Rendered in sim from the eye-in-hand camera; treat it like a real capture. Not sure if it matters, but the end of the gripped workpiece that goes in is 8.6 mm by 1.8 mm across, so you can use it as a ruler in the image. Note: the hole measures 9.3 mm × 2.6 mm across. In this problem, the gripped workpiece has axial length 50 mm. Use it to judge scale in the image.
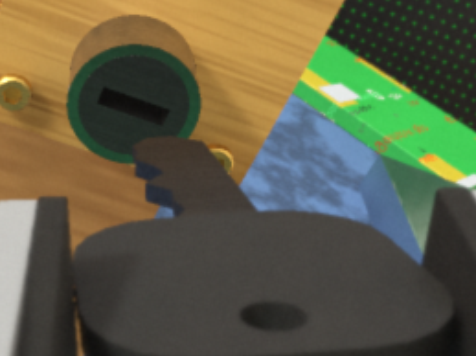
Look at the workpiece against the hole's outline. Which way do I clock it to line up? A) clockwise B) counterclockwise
A

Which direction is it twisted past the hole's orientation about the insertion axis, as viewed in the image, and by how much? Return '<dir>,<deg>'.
counterclockwise,23

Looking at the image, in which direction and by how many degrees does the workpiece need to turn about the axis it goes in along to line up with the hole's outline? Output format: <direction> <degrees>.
clockwise 23

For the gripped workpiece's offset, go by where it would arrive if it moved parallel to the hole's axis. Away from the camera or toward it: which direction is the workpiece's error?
Toward the camera.

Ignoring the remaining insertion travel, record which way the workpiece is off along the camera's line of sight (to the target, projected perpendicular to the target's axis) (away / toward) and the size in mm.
Toward, 4 mm

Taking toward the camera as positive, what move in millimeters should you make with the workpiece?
-4 mm

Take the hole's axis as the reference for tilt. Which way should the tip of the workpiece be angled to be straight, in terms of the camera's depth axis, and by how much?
Toward the camera, 14°

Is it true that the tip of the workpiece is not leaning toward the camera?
Yes

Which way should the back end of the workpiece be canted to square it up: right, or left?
It should be canted left.

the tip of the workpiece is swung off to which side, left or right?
left

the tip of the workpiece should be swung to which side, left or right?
right

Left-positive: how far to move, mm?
3 mm

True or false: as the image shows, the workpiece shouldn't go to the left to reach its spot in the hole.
False

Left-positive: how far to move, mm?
3 mm
